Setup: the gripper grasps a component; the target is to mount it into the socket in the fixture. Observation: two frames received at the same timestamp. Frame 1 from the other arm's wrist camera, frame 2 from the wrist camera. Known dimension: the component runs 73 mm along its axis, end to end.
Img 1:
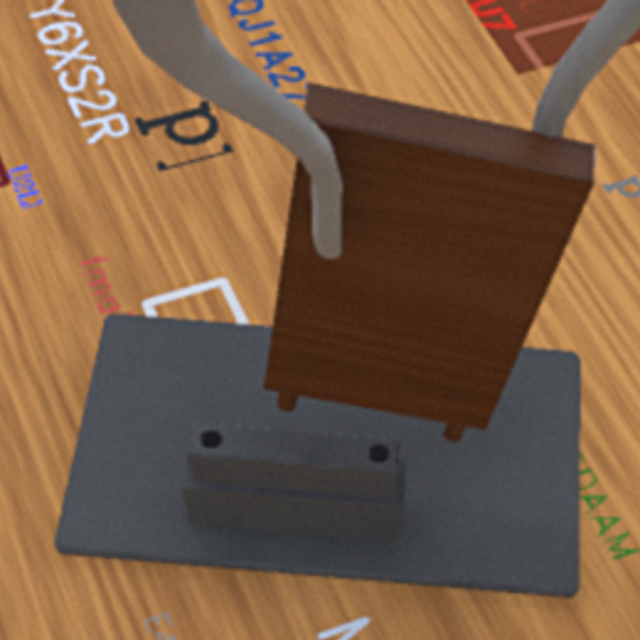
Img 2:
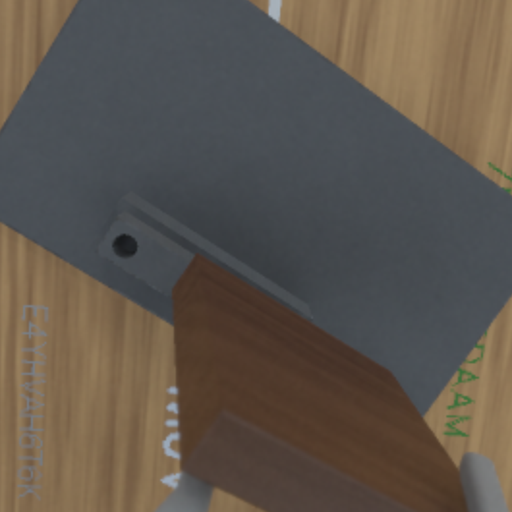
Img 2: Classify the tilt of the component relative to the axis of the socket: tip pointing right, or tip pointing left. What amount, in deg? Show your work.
Tip at (280, 316)
50 mm back along its center line: (331, 434)
If it were straight, that would be at (296, 405)
The difference has a component of 35.0 px right
At about 6.93 px/mm, that's 35.0 / 6.93 = 5.1 mm
Its back end leans asin(5.1 / 50) = 6° that way, so its tip points left
Answer: left, 6°
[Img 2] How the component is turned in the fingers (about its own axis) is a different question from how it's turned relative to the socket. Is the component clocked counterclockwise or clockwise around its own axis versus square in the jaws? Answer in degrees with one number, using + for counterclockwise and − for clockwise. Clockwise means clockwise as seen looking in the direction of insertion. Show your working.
Across its tip, its midline runs from (275, 324) to (286, 309)
Square in the fingers, that would run from (278, 325) to (282, 307)
So it's rolled about 24° clockwise
Answer: -24
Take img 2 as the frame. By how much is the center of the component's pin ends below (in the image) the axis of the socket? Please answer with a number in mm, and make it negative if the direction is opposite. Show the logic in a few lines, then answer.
Tip at (280, 316), socket at (202, 294)
Gap along the axis ≈ 3.7 mm
Pushed straight in, it lands at (279, 312)
Its miss has a component of 20.6 px toward the bottom of the picture
Scale that way ≈ 4.64 px/mm
Offset = 20.6 / 4.64 = 4.4 mm
Answer: 4.4
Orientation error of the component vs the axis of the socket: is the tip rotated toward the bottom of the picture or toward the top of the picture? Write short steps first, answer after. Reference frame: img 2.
Tip at (280, 316)
50 mm back along its center line: (331, 434)
If it were straight, that would be at (296, 405)
The difference has a component of 31.5 px toward the bottom of the picture
At about 6.48 px/mm, that's 31.5 / 6.48 = 4.9 mm
Its back end leans asin(4.9 / 50) = 6° that way, so its tip points toward the top of the picture
Answer: up
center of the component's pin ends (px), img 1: (369, 420)
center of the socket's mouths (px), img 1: (294, 446)
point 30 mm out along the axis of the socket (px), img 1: (292, 346)
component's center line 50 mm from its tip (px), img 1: (420, 242)
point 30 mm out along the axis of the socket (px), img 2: (192, 333)
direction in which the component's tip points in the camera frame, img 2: [-0.22, -0.33, 0.92]
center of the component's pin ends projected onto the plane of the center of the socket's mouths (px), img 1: (368, 432)
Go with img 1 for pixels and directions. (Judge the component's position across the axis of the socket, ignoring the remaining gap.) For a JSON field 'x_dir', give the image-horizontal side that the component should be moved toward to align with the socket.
left
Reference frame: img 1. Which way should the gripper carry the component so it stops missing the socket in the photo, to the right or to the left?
It should carry it to the left.
